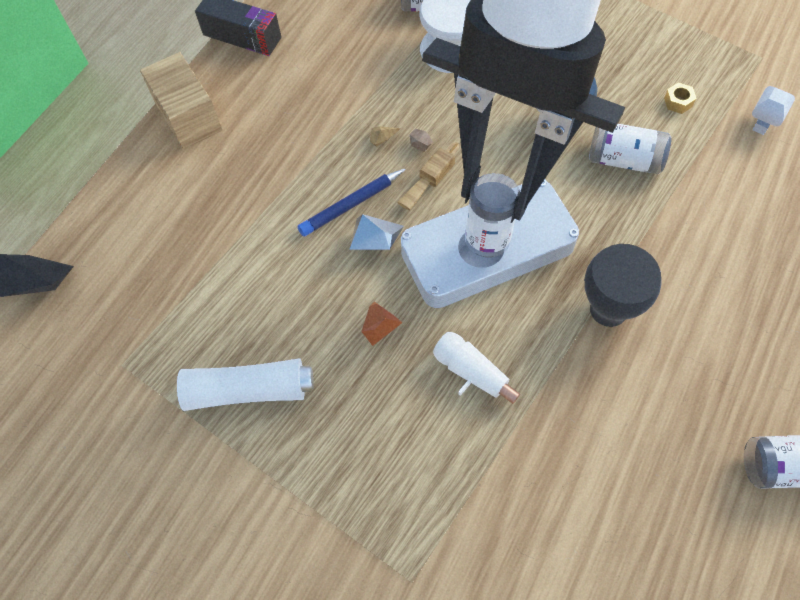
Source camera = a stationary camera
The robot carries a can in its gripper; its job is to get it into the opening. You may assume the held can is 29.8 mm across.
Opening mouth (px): [481, 247]
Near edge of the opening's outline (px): [478, 267]
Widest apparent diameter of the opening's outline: 46 px
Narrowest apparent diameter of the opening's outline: 40 px
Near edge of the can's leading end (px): [485, 256]
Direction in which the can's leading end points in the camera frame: [-0.01, 0.49, 0.87]
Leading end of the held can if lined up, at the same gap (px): [482, 238]
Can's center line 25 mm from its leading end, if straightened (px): [490, 219]
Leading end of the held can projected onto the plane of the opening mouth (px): [486, 248]
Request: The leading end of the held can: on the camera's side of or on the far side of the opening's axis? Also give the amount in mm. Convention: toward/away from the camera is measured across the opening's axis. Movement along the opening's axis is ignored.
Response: 0.6 mm to the camera's side
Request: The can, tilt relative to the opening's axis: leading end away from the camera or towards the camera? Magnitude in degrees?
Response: 3.7 deg towards
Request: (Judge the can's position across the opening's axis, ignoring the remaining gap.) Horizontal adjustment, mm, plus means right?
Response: -3.4 mm
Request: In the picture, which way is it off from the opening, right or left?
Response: right
